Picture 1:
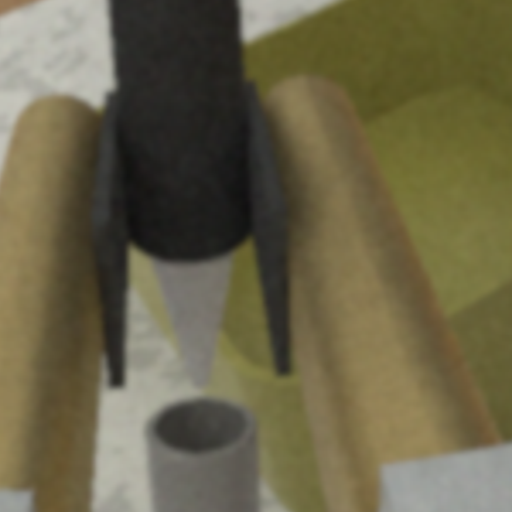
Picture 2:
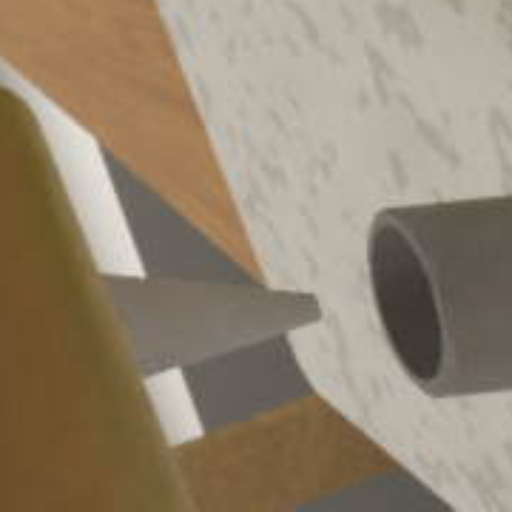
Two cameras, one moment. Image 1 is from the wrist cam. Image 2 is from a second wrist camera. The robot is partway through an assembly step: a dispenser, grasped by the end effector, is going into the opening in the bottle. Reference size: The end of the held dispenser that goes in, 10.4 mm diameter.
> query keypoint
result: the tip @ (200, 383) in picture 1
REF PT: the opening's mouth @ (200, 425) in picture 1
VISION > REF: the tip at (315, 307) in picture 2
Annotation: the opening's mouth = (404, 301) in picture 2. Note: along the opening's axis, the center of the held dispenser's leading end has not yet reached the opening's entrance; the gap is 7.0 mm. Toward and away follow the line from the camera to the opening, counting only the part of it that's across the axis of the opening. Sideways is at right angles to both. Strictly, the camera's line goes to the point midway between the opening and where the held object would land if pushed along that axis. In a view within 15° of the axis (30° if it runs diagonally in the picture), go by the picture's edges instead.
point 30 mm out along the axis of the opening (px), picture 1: (187, 228)
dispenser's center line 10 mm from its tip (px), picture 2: (188, 320)
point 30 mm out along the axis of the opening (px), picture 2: (23, 340)
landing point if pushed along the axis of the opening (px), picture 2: (405, 298)
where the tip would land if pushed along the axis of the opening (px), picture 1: (203, 425)
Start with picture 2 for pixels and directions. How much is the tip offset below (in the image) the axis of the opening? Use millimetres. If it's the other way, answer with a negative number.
0
